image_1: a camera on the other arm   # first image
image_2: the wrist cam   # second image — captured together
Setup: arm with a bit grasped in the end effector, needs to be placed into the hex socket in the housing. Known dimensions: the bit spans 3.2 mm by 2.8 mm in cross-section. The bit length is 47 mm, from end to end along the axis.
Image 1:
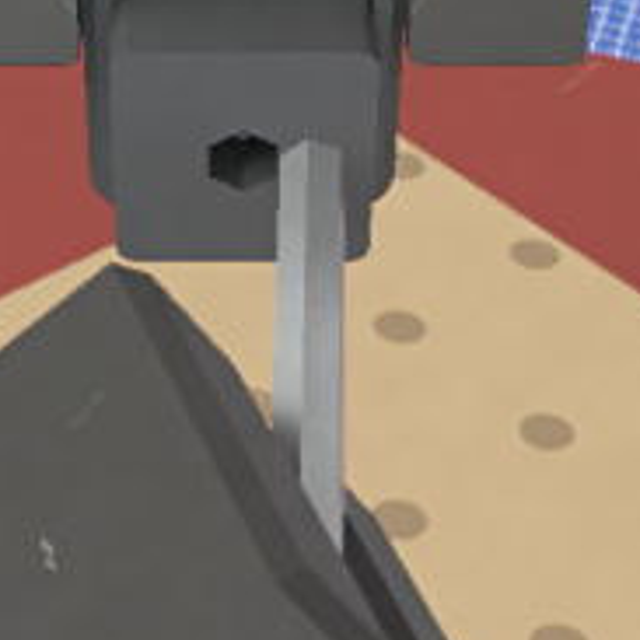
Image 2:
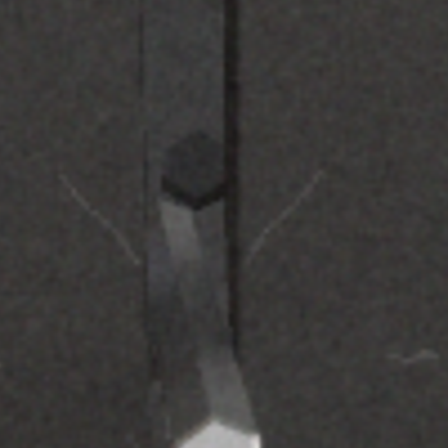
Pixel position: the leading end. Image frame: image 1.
(313, 163)

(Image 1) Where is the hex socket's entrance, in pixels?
(243, 161)

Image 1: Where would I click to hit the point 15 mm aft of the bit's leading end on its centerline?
(308, 387)

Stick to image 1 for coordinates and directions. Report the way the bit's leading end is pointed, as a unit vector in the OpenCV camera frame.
[0.04, -0.66, 0.75]

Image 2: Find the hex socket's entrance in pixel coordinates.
(198, 171)

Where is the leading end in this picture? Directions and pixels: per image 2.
(161, 232)

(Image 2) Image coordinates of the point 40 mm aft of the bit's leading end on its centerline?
(207, 416)

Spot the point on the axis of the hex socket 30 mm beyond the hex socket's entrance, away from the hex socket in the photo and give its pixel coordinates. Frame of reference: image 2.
(207, 304)

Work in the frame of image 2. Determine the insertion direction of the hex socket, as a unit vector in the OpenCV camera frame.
[-0.02, -0.34, 0.94]

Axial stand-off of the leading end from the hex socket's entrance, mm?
0.2 mm

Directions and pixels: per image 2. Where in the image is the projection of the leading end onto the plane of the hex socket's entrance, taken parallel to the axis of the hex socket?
(161, 231)

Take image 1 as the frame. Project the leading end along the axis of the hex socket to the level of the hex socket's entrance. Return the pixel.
(312, 160)

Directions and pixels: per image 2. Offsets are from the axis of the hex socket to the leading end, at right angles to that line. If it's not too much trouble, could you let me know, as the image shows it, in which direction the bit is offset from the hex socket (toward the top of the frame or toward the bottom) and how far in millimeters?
Toward the bottom of the frame, 2.8 mm

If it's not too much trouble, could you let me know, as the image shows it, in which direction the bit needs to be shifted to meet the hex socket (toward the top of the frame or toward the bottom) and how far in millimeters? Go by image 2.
Toward the top of the frame, 2.8 mm

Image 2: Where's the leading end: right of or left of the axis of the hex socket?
left

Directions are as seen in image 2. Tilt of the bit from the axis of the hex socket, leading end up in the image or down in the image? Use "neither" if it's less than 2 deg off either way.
neither

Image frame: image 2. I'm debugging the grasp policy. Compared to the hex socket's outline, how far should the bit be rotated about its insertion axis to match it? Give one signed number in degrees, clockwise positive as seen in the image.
10°

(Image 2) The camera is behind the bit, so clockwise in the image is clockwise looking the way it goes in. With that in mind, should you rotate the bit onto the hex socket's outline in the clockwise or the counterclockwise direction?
Rotate it in the clockwise direction.

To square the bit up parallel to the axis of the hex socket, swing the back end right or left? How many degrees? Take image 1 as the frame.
right, 2 deg
